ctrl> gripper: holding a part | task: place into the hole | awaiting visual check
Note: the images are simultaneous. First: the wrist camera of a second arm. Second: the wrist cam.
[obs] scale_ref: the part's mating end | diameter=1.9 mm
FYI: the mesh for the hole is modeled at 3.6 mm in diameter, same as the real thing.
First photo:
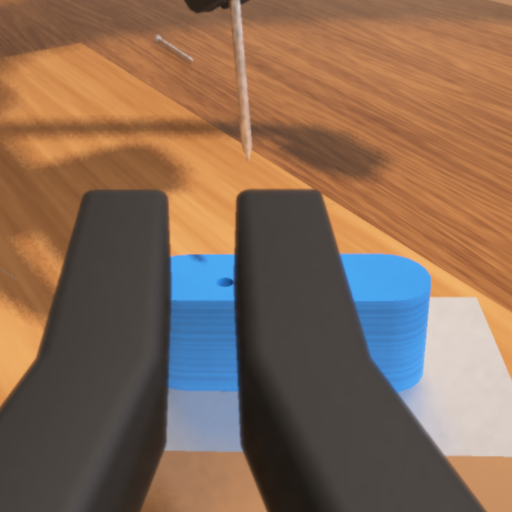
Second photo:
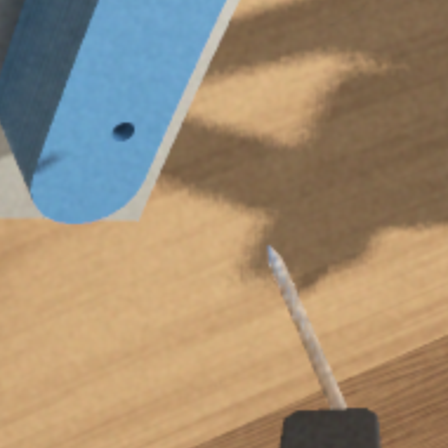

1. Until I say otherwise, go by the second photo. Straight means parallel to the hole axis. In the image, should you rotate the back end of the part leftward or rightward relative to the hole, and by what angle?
Rightward, 6°
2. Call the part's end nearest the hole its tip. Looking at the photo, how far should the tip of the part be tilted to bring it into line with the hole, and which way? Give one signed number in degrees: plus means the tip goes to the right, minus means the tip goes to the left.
-6°
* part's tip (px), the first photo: (248, 161)
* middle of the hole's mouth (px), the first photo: (225, 282)
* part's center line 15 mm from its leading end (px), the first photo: (241, 82)
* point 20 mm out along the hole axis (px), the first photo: (222, 197)
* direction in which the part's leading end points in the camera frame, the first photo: [0.11, 0.94, 0.34]
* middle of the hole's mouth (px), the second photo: (123, 132)
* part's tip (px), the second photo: (268, 245)
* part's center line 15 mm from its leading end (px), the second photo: (306, 333)
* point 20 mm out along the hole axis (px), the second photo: (171, 219)
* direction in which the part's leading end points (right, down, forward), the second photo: [-0.34, -0.81, 0.47]
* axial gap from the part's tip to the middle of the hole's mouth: 0.0312 m
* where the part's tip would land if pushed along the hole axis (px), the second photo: (181, 105)
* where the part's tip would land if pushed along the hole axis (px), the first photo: (251, 302)
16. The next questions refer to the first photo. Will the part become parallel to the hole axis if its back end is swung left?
no
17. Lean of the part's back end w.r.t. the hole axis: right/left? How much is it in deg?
left, 4°
